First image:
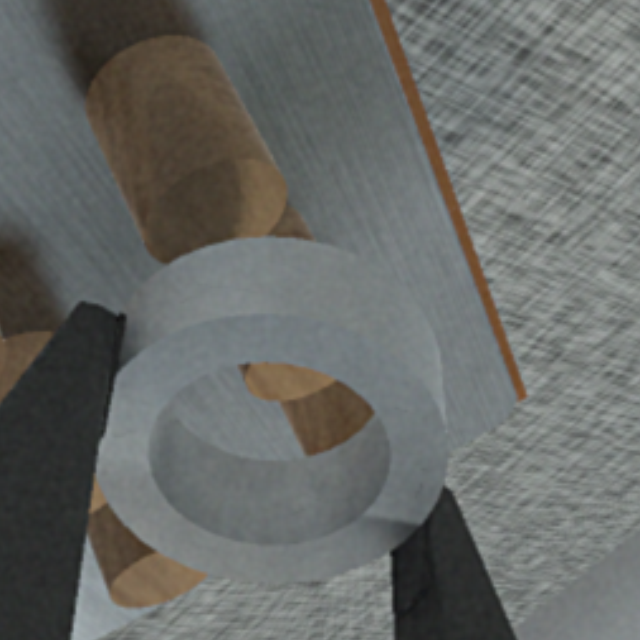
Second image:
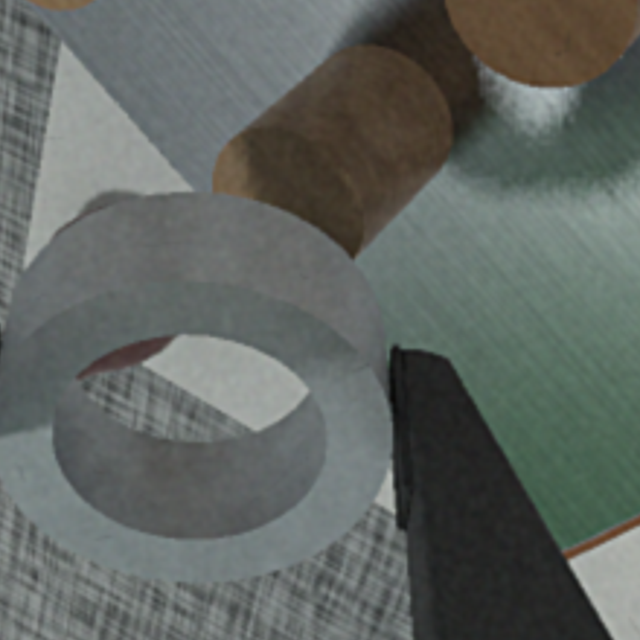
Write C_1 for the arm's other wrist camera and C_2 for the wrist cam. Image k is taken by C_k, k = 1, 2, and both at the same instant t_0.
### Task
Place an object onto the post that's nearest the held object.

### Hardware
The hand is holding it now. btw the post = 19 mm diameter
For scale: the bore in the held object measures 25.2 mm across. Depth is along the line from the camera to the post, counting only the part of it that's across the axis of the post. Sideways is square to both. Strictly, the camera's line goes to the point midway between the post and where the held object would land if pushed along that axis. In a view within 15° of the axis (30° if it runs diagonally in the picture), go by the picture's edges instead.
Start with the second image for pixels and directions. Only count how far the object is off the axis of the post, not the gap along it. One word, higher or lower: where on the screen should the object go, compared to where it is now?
higher
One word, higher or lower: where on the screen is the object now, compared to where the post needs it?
lower
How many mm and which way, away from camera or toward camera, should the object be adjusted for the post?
1.9 mm away from the camera.
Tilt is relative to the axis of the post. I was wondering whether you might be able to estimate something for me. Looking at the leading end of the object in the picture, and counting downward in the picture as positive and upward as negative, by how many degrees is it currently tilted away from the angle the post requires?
-25°
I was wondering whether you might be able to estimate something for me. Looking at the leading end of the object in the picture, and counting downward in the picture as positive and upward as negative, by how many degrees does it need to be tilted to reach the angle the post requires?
+25°
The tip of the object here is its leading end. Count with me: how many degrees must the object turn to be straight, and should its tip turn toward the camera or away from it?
16 degrees, toward the camera.
